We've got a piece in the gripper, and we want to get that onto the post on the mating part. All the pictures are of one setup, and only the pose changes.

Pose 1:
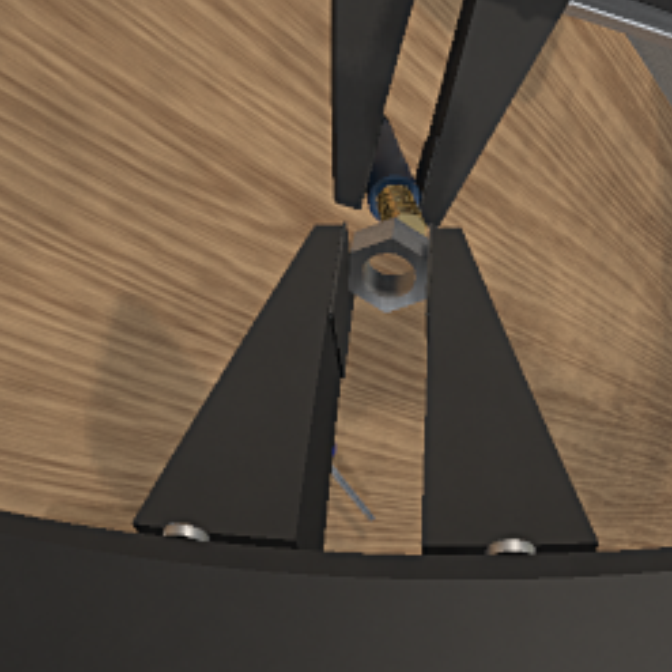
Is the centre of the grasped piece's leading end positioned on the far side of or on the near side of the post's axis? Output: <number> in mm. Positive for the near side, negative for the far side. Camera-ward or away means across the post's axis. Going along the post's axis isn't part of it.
+3.5
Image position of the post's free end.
[406, 232]

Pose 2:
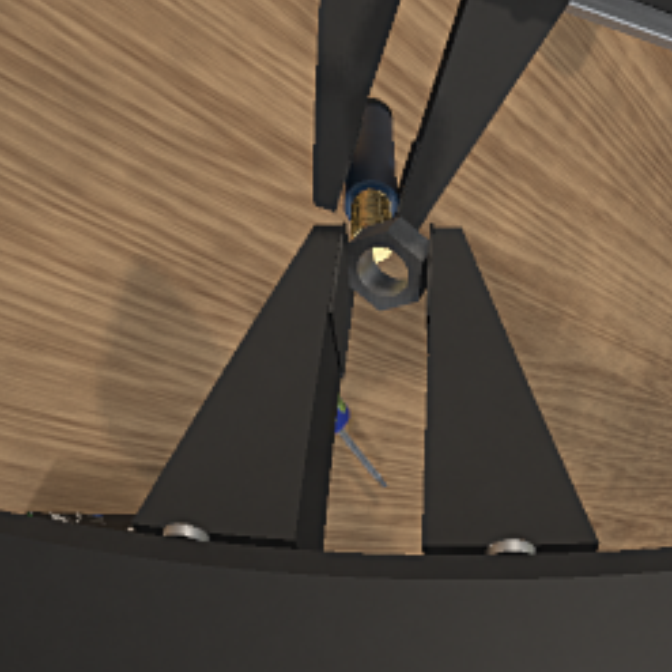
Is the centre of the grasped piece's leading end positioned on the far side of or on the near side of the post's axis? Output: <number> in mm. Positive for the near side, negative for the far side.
+3.0
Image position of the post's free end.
[371, 245]

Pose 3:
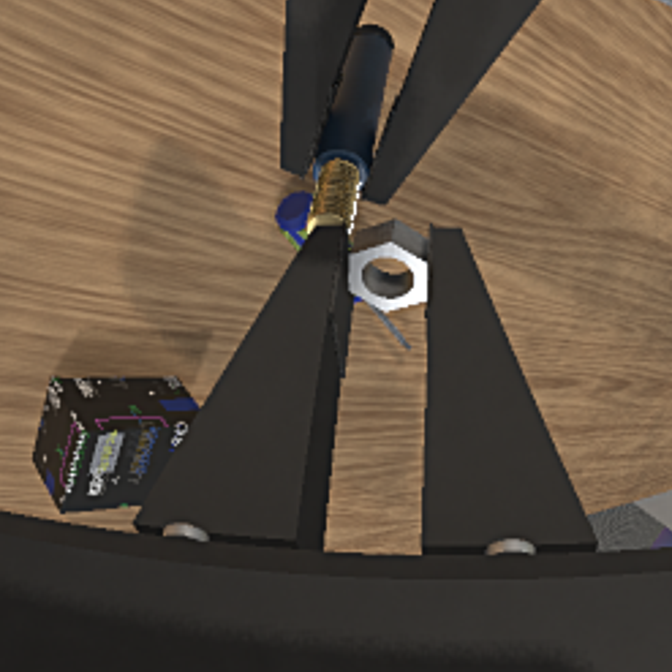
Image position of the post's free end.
[327, 231]

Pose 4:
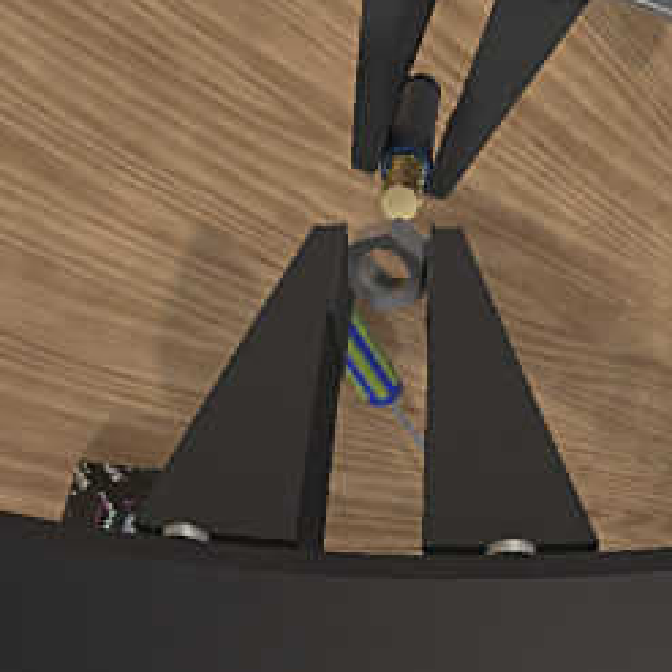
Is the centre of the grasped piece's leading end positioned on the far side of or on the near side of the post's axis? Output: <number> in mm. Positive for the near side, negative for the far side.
+1.1
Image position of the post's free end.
[399, 203]

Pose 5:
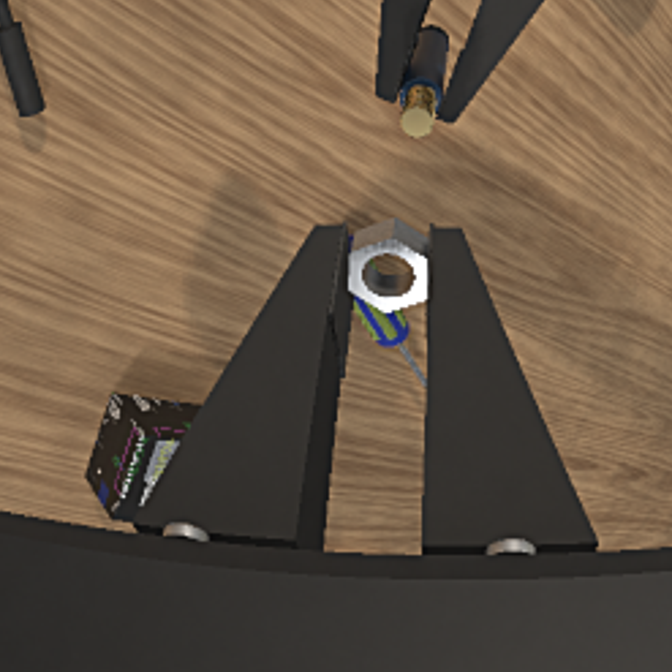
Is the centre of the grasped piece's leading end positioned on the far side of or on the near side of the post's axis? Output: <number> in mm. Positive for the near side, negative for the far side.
-1.6
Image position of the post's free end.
[416, 122]

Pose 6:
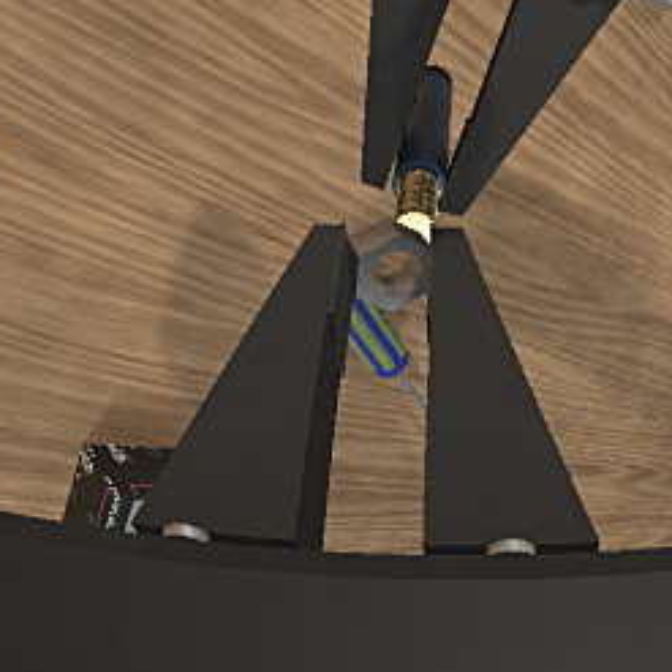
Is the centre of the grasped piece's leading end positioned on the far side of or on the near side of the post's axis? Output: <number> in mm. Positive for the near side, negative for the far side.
+1.3
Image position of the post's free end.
[414, 230]

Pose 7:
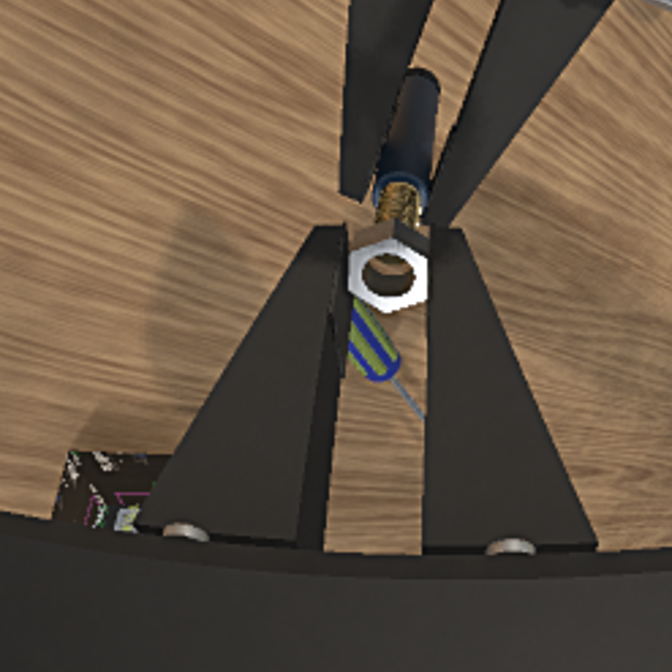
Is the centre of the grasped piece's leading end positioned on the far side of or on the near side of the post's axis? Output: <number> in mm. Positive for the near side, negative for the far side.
0.0
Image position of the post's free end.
[392, 247]

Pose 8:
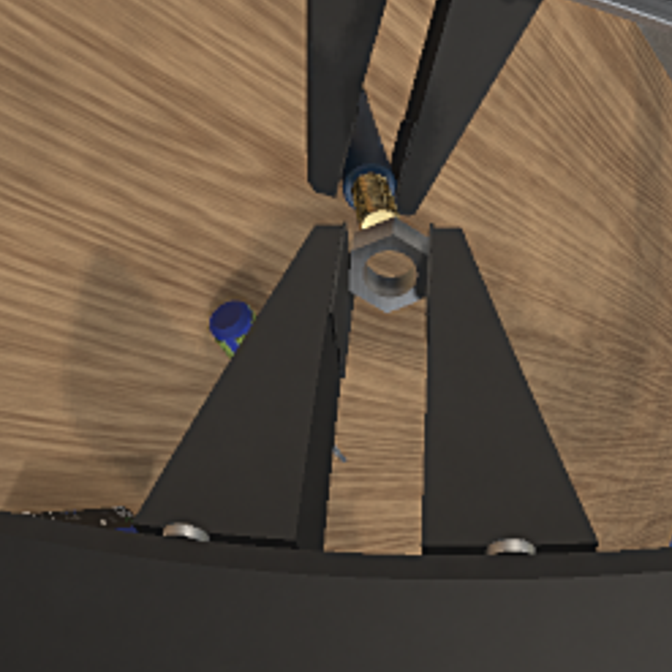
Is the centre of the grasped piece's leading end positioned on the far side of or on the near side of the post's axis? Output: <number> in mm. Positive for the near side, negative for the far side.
+2.1
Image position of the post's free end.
[381, 228]
